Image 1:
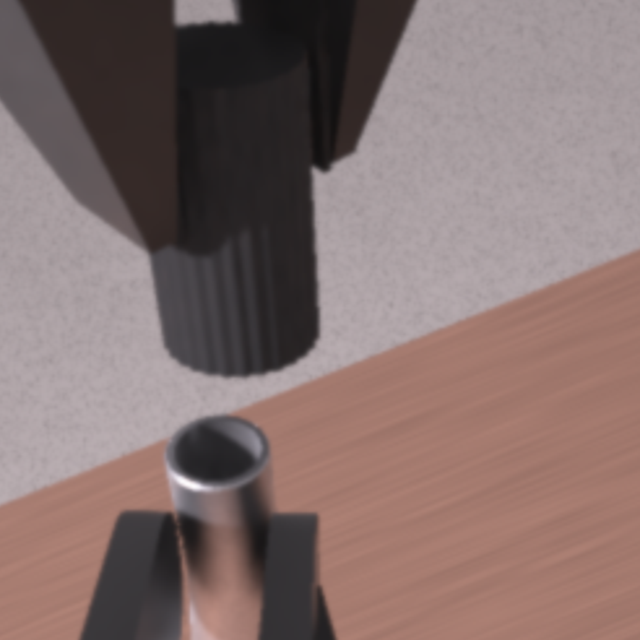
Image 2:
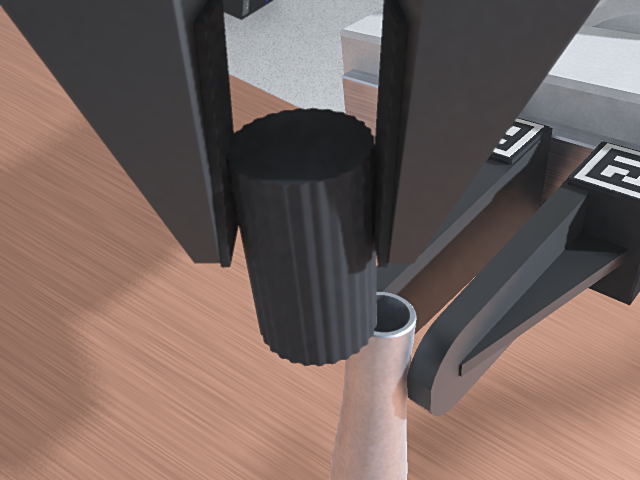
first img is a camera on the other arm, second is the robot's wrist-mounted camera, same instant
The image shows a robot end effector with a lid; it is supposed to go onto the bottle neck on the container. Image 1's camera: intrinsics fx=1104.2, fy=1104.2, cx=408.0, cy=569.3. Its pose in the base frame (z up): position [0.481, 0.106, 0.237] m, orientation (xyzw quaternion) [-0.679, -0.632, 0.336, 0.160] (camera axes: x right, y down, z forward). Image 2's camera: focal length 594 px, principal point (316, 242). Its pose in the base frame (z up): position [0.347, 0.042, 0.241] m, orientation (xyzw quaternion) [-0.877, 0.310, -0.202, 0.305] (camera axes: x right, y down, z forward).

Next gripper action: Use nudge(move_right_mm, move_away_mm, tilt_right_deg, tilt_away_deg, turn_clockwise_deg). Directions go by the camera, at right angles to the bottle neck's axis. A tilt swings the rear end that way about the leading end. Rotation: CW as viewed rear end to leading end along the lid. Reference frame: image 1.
nudge(-4.0, -11.5, 0, -7, 0)
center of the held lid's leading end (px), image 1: (242, 333)
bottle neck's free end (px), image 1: (217, 450)
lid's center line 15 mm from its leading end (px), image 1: (227, 196)
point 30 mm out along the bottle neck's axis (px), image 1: (177, 183)
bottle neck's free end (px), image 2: (381, 312)
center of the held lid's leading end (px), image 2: (317, 319)
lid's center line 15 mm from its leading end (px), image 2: (309, 235)
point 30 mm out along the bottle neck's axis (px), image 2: (396, 131)
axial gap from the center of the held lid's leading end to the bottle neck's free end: 5.1 mm
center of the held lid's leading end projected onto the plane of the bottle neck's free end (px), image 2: (317, 346)
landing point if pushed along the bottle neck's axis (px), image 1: (246, 371)
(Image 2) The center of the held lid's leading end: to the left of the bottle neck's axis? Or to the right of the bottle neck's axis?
left
